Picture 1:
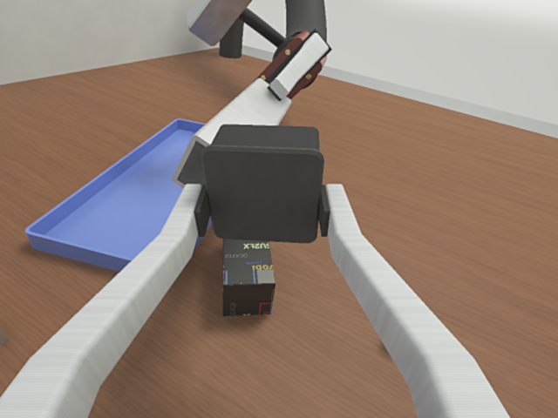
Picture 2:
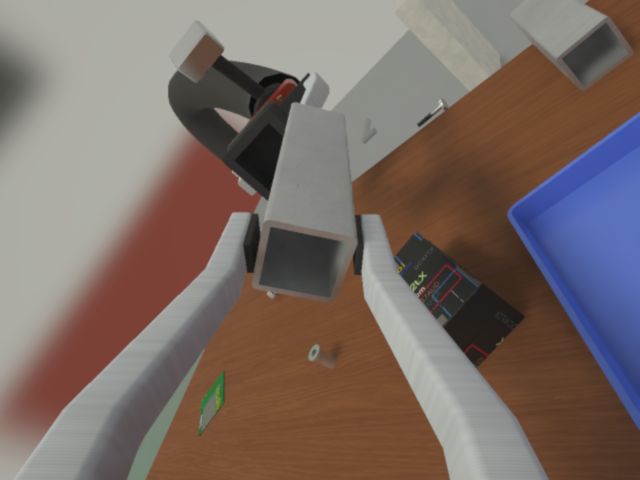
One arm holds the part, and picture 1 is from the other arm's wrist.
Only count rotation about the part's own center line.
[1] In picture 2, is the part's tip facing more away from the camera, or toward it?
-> Away

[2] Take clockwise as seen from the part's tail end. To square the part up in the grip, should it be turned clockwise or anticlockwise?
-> Anticlockwise
